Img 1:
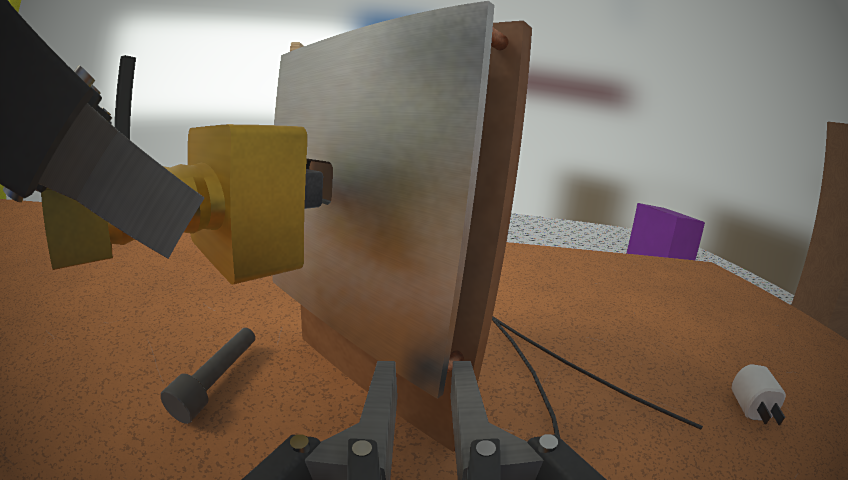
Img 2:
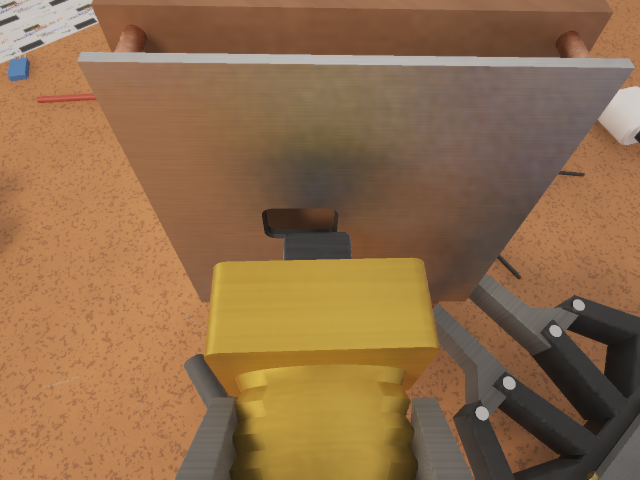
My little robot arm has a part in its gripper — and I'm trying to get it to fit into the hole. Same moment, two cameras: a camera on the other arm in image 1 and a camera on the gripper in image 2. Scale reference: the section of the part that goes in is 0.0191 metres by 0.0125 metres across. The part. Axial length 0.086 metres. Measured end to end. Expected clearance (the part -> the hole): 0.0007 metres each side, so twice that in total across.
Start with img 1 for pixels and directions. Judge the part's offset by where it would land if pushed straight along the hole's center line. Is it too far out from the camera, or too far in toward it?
Too far in toward the camera, 4.7 mm.
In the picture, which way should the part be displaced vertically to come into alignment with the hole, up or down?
Up
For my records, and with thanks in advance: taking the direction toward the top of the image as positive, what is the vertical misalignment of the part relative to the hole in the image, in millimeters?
-1.9 mm
